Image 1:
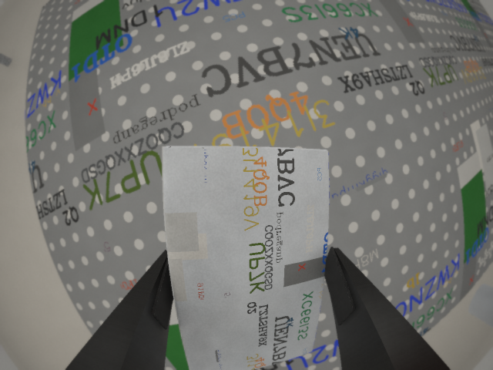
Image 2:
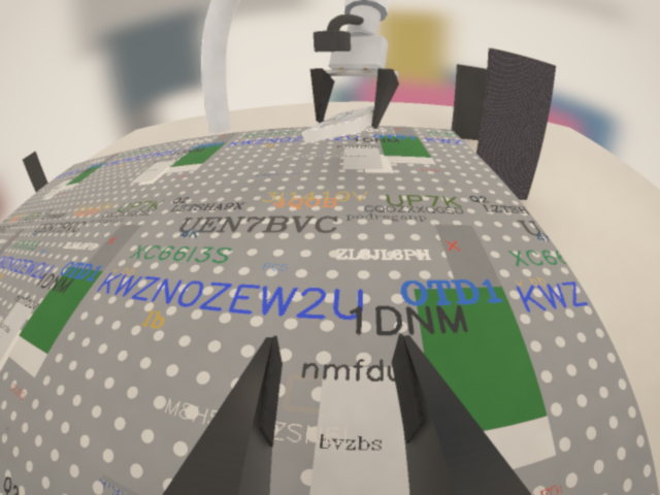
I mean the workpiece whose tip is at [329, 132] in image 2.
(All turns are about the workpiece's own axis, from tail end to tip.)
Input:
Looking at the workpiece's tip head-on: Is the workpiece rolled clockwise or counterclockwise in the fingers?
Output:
counterclockwise
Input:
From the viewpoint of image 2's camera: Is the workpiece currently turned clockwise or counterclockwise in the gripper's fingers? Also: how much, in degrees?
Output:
counterclockwise, 16°
